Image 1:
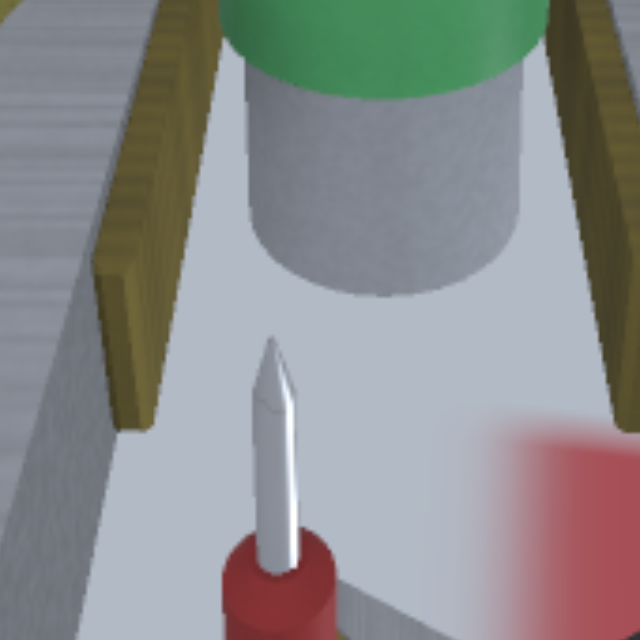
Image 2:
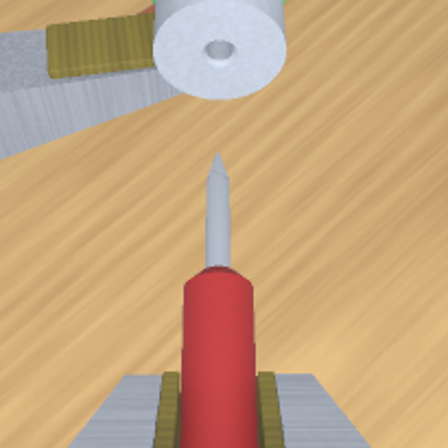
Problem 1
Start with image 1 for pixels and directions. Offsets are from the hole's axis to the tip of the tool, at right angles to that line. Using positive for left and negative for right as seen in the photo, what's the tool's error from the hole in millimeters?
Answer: +7.9 mm

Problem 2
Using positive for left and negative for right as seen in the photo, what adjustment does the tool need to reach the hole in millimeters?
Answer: -7.9 mm

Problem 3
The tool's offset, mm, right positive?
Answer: -7.9 mm
